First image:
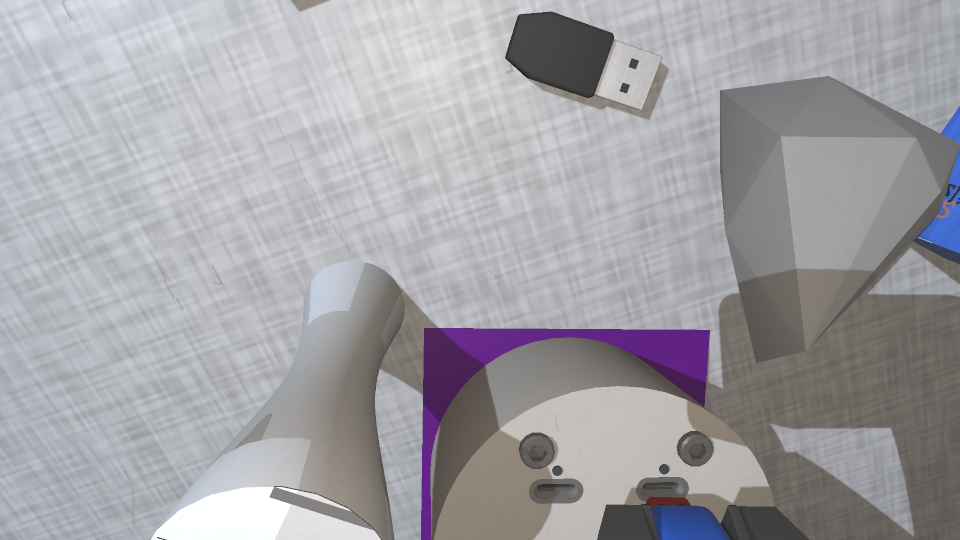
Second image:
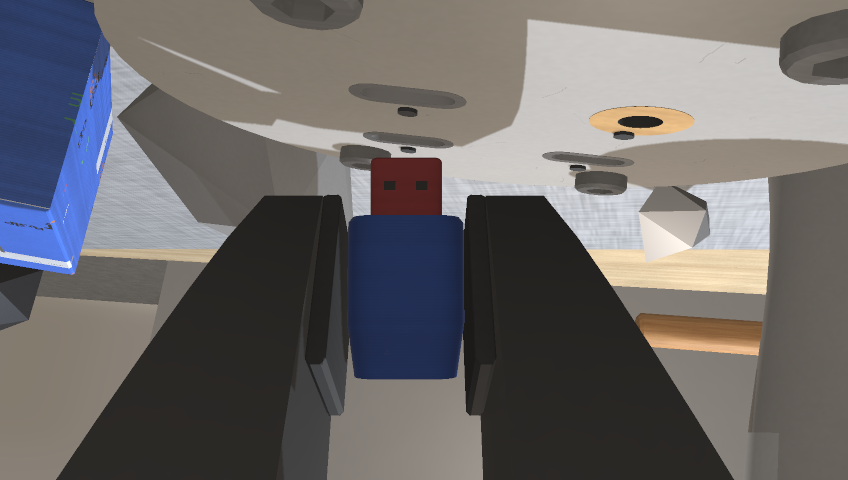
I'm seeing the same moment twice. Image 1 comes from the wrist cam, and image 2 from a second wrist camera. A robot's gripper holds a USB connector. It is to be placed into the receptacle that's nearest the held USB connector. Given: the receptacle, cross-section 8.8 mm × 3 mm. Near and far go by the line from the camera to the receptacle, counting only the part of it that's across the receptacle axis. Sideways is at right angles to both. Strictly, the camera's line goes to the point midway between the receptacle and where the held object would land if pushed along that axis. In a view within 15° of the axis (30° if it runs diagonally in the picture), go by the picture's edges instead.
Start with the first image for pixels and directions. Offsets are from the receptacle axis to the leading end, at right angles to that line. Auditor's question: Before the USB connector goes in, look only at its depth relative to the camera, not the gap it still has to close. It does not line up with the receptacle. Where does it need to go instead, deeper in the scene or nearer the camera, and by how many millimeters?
Nearer the camera, 1.0 mm
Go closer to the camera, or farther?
Closer.
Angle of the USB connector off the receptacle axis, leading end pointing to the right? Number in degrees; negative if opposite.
+5
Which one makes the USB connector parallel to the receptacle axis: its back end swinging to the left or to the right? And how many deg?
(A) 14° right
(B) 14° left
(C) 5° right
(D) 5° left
C
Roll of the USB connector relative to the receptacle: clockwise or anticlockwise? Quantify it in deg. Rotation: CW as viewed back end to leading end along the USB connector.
Anticlockwise, 1°
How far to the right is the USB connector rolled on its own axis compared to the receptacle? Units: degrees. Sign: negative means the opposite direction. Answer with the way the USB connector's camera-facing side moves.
-1
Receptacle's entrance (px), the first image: (662, 489)
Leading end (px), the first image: (667, 502)
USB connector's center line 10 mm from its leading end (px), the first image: (683, 531)
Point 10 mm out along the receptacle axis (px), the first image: (683, 515)
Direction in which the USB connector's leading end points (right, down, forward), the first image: [0.02, -0.14, 0.99]
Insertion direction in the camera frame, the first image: [-0.09, -0.12, 0.99]
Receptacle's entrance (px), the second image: (408, 140)
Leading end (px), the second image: (406, 159)
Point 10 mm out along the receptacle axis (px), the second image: (399, 222)
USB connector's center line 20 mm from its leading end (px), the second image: (405, 332)
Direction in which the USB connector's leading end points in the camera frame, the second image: [0.00, -1.00, 0.10]
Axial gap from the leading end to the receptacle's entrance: 2.6 mm
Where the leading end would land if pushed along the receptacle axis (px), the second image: (408, 137)
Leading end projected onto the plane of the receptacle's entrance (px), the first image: (661, 495)
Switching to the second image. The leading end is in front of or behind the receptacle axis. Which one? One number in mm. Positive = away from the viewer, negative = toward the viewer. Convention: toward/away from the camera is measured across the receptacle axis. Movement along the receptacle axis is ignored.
-1.4
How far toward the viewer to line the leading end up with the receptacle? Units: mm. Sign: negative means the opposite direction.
-1.4
